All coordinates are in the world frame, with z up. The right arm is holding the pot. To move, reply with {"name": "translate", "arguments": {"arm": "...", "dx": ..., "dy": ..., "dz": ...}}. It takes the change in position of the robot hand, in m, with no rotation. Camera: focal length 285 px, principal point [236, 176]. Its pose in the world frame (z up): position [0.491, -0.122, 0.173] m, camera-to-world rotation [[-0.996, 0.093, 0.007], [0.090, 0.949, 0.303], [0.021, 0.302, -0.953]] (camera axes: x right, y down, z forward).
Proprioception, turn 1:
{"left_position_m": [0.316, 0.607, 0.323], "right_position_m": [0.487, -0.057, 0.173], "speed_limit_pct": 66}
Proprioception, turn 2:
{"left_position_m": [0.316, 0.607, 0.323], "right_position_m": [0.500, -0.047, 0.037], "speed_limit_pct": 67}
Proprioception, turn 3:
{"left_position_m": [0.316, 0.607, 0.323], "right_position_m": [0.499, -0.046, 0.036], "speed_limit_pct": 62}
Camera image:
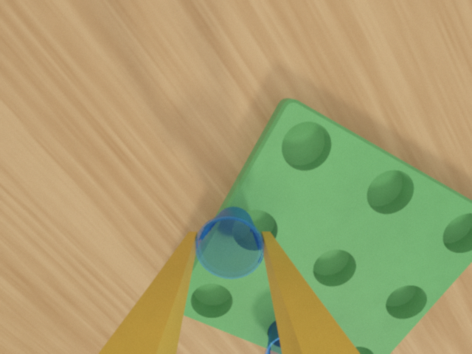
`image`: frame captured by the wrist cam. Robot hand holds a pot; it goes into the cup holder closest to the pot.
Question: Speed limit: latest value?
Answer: 62%
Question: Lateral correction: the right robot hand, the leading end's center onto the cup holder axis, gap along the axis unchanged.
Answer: {"name": "translate", "arguments": {"arm": "right", "dx": -0.012, "dy": 0.007, "dz": 0.000}}
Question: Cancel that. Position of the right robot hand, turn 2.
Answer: [0.500, -0.047, 0.037]
